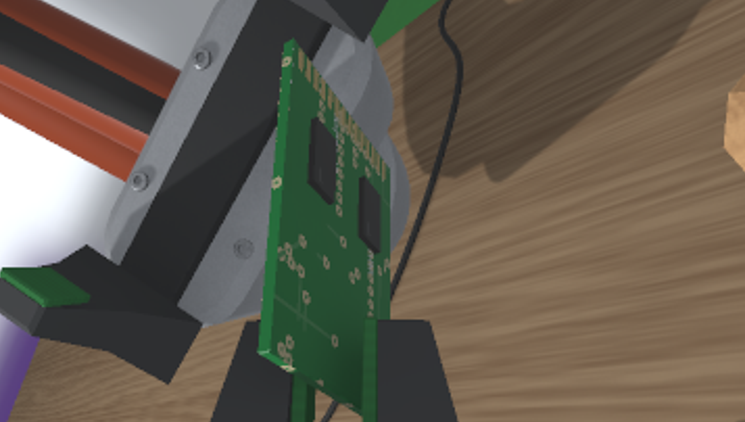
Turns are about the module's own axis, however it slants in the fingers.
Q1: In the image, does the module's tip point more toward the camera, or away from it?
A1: away
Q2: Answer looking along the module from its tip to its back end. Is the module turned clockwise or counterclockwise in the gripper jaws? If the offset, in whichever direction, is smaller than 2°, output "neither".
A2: clockwise
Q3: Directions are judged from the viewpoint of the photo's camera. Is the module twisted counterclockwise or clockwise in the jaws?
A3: counterclockwise
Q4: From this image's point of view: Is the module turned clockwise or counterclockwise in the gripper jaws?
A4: counterclockwise
